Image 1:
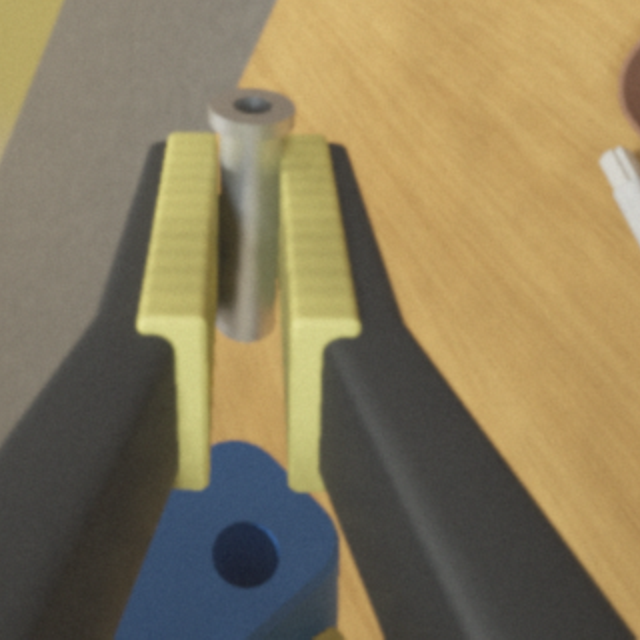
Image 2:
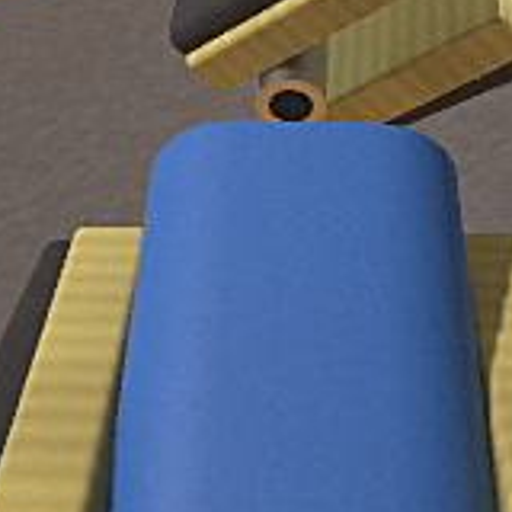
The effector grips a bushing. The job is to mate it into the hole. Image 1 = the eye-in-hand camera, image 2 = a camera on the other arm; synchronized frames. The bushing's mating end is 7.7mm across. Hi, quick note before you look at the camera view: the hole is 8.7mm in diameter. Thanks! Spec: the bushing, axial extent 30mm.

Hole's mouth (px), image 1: [245, 553]
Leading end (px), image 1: [245, 321]
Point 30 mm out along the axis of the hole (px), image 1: [244, 349]
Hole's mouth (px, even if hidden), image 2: [347, 299]
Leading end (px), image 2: [290, 106]
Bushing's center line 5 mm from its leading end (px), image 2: [292, 74]
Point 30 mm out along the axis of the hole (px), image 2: [342, 61]
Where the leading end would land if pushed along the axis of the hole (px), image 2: [285, 331]
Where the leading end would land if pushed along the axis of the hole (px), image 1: [246, 500]

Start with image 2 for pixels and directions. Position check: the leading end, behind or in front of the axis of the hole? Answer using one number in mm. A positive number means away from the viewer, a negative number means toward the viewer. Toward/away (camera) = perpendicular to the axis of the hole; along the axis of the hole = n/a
4.8

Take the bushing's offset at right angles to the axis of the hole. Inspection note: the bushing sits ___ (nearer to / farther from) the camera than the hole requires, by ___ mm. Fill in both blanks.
Farther from, 4.8 mm

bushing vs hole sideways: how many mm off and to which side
5.5 mm, left
